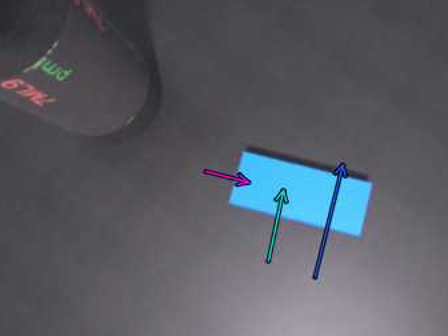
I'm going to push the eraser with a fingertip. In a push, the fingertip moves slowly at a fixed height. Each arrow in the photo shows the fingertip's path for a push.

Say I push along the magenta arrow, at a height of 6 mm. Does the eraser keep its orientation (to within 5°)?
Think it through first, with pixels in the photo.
The push goes from (205, 171) to (248, 182).
In the photo, it goes mostly right.
The center of mass is at (301, 194).
The push's line passes through the center of mass.
Pushing right, through the center of mass, slides it with almost no turn.
Answer: Yes.
